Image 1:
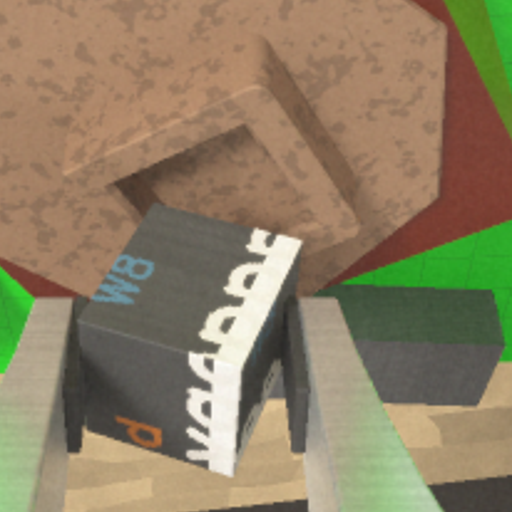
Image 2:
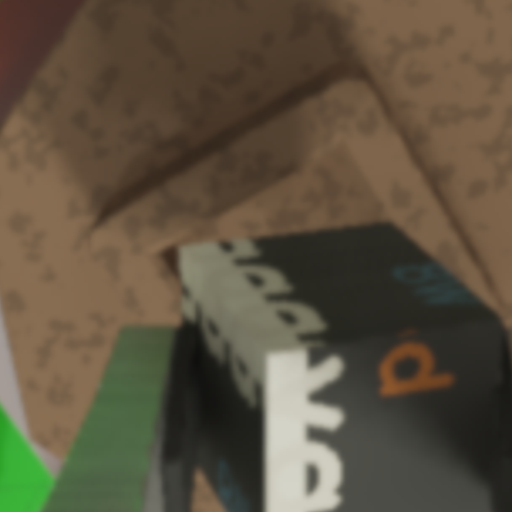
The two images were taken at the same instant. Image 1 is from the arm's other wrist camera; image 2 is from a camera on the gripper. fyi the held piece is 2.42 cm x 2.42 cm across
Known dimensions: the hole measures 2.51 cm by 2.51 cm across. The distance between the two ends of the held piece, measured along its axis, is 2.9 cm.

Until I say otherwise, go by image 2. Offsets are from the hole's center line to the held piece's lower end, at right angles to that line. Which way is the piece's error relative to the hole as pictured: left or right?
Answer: Left

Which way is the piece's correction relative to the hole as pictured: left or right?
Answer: Right

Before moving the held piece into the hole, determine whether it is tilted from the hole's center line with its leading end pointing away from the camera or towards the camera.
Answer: towards

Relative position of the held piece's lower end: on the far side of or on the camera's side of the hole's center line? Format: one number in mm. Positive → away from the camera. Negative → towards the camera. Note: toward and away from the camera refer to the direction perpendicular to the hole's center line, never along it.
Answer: 0.2

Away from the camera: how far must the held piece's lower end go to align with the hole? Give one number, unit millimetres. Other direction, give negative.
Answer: -0.2

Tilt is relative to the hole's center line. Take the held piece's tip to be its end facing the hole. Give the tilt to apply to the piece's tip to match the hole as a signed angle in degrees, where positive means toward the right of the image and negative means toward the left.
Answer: +22°

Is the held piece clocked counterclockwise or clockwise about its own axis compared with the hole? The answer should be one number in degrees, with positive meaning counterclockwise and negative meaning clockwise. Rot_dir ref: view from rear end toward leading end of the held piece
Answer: -31

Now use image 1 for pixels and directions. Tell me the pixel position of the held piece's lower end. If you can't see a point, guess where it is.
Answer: (224, 278)

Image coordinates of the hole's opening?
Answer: (214, 206)

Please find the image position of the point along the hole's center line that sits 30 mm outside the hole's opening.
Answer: (218, 344)

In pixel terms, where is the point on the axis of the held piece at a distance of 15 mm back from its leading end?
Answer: (191, 339)

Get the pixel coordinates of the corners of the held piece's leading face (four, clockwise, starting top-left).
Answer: (154, 201), (303, 239), (289, 349), (154, 311)

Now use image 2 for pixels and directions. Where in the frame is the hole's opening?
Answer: (301, 289)

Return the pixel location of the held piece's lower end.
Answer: (287, 333)

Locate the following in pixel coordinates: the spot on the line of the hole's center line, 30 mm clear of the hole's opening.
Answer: (294, 375)

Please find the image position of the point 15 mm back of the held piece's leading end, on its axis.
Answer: (334, 390)

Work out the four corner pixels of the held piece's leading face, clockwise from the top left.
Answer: (179, 245), (390, 220), (384, 414), (184, 446)

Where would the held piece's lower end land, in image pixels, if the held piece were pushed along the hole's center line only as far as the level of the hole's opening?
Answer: (291, 290)

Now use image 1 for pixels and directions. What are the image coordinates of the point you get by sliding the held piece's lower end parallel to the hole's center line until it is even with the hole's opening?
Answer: (222, 206)

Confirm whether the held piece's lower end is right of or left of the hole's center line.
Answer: right
